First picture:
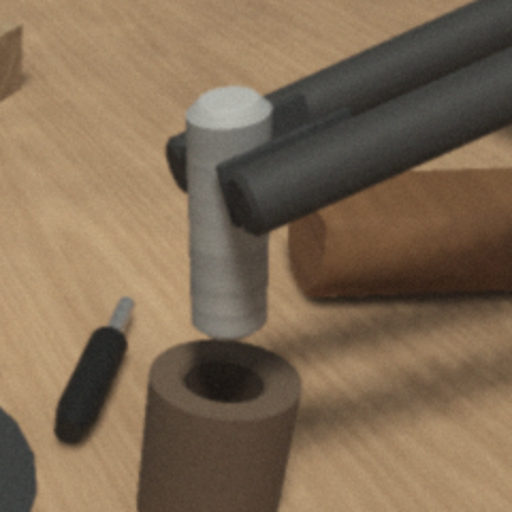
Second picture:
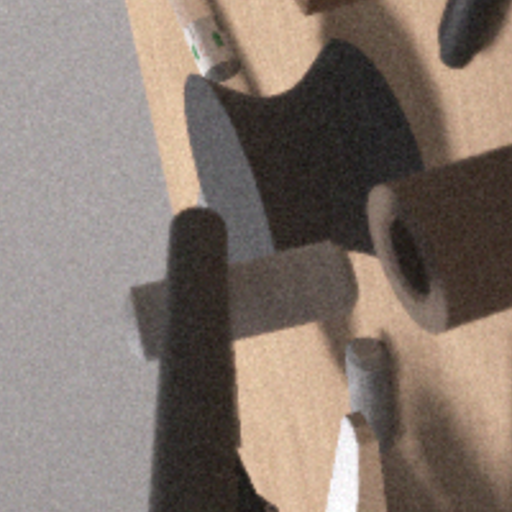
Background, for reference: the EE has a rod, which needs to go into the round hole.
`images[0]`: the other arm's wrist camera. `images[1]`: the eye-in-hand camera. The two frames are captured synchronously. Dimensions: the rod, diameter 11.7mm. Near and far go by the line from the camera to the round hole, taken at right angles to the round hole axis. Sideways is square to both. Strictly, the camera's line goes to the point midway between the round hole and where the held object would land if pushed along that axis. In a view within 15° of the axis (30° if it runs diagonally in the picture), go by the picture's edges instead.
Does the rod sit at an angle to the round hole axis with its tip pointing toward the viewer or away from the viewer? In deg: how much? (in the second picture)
Toward, 6°
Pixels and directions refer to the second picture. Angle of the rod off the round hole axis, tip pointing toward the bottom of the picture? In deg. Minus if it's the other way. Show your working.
Tip at (350, 274)
30 mm back along its center line: (172, 316)
If it were straight, that would be at (177, 331)
The difference has a component of 16.4 px toward the top of the picture
At about 6.63 px/mm, that's 16.4 / 6.63 = 2.5 mm
Its rear end leans asin(2.5 / 30) = 5° that way, so its tip points toward the bottom of the picture
=> 5
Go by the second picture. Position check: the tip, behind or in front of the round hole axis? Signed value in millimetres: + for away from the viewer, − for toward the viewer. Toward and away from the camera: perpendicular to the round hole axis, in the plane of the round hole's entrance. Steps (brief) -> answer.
The second picture: tip at (350, 274), round hole at (404, 258)
The first picture: tip at (229, 327), round hole at (224, 377)
Let g be the gap along the axis, d the offset away from the second picture's camera, and s the offset downward in the second picture
s ≈ -0.3 mm
In the second picture it looks 9.0 mm out along the axis: 0.94 g + 0.35 d = 9.0
In the first picture it looks 7.9 mm out along the axis: 0.85 g - 0.49 d - 0.22 s = 7.9
Solving: g = 9.4 mm, d = 0.4 mm
=> 0.4
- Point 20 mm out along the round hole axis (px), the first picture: (240, 267)
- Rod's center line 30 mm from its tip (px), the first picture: (228, 150)
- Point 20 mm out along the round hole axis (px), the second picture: (292, 295)
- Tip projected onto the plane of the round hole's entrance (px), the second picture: (403, 256)
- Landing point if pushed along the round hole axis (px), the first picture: (221, 378)
